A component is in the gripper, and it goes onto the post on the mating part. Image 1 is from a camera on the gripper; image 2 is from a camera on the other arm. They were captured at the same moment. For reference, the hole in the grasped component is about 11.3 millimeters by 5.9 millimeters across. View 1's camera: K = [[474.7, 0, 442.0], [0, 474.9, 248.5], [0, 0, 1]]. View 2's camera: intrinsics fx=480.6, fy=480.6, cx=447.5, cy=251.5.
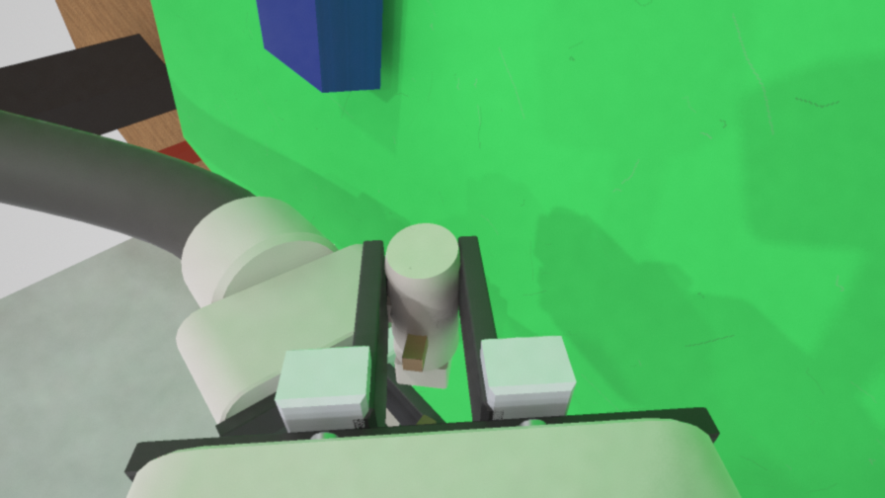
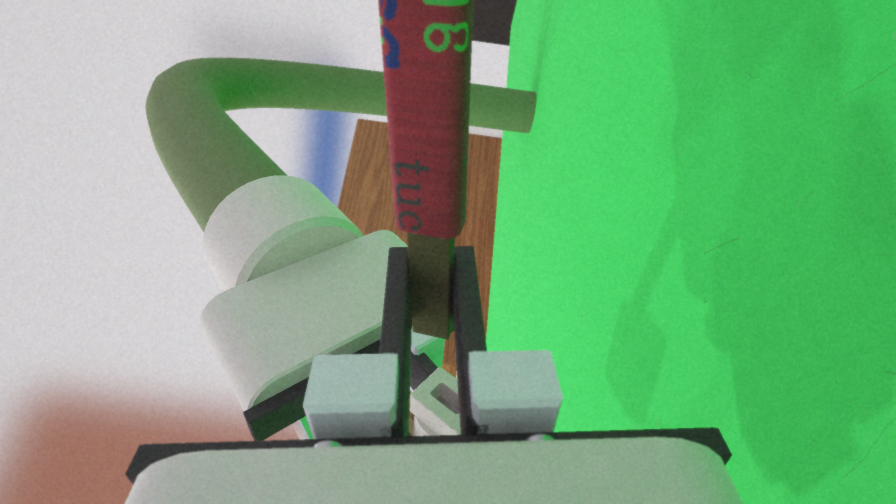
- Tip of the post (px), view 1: (421, 429)
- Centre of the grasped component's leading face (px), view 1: (427, 358)
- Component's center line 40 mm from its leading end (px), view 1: (422, 256)
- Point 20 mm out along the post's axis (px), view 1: (421, 391)
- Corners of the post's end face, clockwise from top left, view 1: (423, 414), (437, 421), (418, 446), (405, 438)
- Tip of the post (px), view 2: (432, 329)
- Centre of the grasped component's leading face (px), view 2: (448, 398)
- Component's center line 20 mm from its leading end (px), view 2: (444, 431)
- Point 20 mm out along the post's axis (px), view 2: (433, 372)
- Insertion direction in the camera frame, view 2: [0.01, -0.77, -0.63]
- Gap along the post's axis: 28.7 mm
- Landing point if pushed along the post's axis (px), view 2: (449, 337)
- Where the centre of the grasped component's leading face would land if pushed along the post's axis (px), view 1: (426, 415)

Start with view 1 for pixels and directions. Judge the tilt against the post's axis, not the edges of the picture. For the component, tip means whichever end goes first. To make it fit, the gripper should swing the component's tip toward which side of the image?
Left

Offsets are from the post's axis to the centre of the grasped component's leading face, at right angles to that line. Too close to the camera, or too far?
Too far.

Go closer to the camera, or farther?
Closer.

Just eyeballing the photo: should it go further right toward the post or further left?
It should go further left.

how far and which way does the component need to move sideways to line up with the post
1.6 mm left

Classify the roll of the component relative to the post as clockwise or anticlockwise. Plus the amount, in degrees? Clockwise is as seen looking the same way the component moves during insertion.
Anticlockwise, 24 degrees

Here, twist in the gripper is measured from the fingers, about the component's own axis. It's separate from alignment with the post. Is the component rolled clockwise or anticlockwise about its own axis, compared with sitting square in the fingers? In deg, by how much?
Clockwise, 12 degrees

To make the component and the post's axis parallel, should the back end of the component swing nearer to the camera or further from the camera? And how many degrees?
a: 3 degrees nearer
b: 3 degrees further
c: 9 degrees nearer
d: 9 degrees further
b

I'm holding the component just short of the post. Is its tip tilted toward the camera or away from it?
Away from the camera.
